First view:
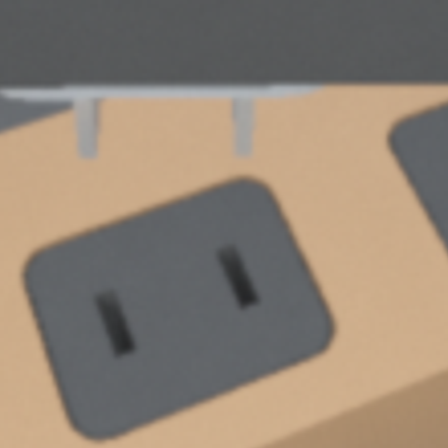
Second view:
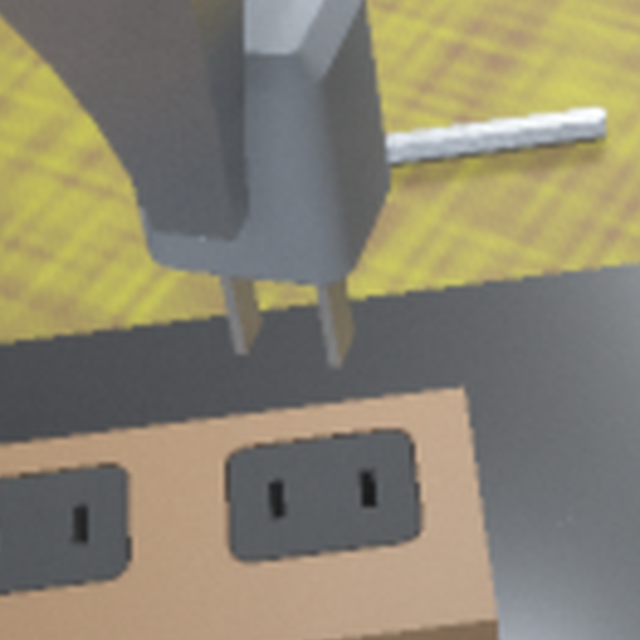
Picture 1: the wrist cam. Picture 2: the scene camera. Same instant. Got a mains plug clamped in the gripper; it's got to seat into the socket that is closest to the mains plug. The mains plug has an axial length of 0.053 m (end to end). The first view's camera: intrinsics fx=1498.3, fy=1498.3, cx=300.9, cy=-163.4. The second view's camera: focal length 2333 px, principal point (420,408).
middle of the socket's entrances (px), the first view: (177,299)
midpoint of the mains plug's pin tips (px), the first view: (166,127)
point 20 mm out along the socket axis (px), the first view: (168,186)
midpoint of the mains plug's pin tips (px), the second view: (295,346)
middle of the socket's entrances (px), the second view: (322,493)
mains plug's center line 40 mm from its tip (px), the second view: (248,95)
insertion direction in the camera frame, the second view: [0.08, 0.68, 0.73]
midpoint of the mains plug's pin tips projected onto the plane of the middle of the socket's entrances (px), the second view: (321,493)
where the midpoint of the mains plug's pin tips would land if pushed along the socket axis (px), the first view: (178,299)
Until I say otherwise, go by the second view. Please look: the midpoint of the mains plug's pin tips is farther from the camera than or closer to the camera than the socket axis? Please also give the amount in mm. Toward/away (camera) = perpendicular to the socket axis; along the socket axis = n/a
farther, 0.1 mm
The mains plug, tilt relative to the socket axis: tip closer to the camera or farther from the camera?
closer
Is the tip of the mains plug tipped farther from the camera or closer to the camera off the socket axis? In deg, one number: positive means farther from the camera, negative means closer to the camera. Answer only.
-3
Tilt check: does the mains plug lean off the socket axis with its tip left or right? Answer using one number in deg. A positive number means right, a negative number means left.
1
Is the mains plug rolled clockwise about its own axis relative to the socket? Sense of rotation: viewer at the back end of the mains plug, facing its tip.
yes
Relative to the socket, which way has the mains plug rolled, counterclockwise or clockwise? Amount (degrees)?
clockwise, 21°
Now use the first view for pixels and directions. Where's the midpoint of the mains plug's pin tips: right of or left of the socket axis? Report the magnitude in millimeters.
right, 0.1 mm
